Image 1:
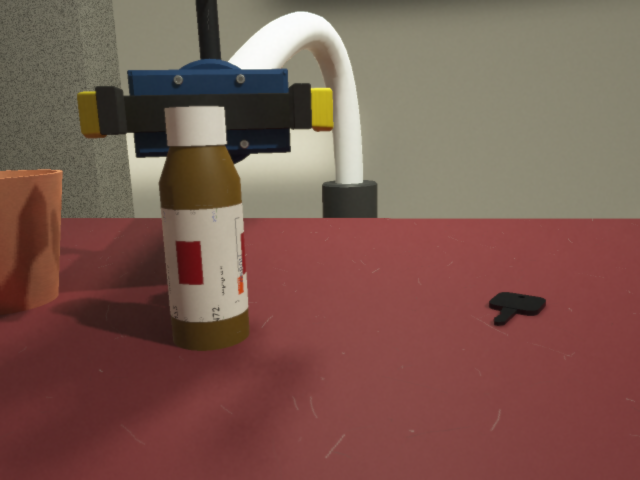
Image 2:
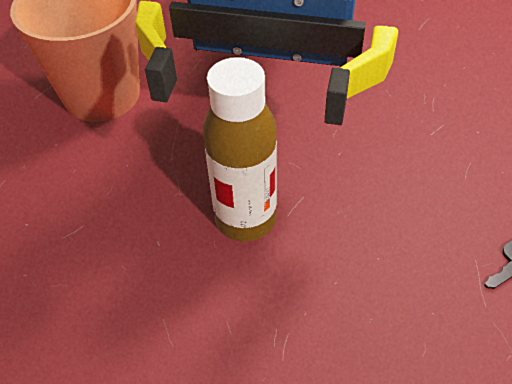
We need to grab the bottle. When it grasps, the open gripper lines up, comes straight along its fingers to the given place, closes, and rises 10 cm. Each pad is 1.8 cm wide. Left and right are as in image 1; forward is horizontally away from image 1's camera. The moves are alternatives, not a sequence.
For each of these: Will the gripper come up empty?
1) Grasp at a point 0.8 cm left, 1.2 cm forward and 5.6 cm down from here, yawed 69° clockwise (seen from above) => No.
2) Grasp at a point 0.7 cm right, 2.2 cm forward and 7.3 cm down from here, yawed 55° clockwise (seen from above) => Yes.
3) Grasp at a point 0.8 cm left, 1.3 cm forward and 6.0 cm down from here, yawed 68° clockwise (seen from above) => No.
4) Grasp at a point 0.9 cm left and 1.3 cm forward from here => No.
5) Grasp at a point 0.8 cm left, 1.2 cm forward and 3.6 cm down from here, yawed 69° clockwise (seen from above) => No.
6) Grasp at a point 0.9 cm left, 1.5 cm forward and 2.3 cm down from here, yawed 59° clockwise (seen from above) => No.
